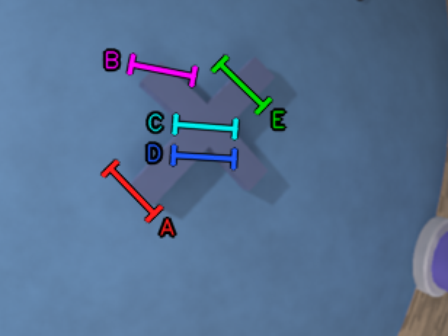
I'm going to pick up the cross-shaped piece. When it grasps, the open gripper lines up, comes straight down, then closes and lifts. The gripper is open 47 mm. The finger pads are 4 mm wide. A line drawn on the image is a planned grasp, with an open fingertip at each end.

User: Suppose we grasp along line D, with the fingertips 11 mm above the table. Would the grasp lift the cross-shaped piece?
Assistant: No
